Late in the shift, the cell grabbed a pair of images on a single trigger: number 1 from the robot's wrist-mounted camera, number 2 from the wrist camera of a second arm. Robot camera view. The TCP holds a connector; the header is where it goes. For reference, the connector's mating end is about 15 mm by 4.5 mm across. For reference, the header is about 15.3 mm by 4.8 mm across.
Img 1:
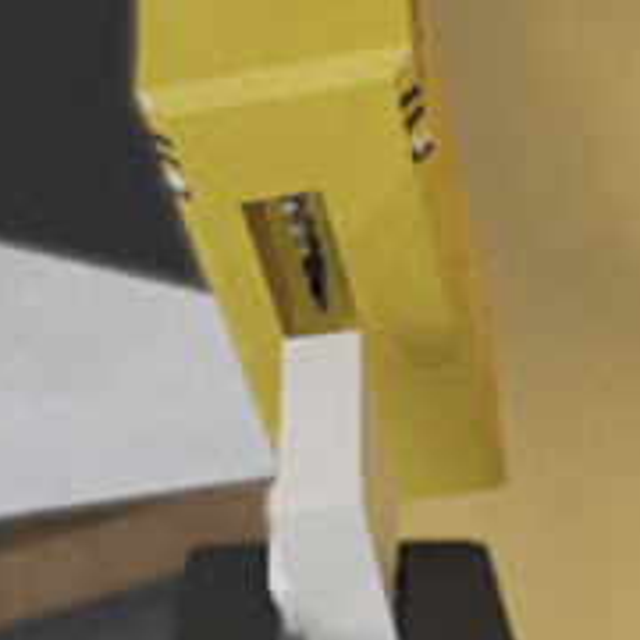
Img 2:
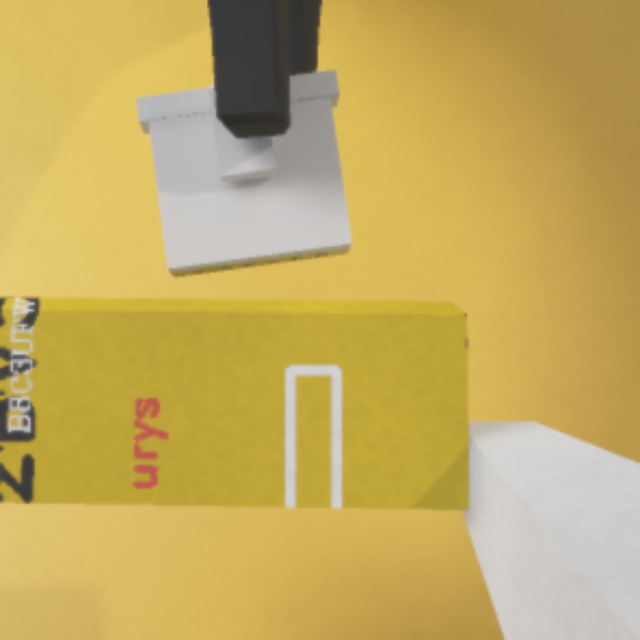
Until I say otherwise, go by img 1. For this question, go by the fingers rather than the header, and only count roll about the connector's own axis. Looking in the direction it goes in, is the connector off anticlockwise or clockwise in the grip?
anticlockwise
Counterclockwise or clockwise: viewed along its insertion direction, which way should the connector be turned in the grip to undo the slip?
It should be turned clockwise in the grip.
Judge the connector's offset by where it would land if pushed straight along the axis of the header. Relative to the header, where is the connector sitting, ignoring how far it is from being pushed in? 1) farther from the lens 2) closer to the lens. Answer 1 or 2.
1
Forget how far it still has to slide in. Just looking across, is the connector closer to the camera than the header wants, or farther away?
farther away
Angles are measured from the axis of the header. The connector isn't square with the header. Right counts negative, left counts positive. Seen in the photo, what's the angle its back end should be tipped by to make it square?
-3°
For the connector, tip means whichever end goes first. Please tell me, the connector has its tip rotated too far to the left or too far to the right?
Too far to the right.
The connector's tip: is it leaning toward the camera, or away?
away
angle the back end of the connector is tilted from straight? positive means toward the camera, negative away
+8°
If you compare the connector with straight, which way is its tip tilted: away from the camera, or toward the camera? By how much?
Away from the camera, 8 degrees
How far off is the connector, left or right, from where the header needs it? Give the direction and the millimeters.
1.8 mm right
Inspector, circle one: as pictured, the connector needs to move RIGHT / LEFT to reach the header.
Left
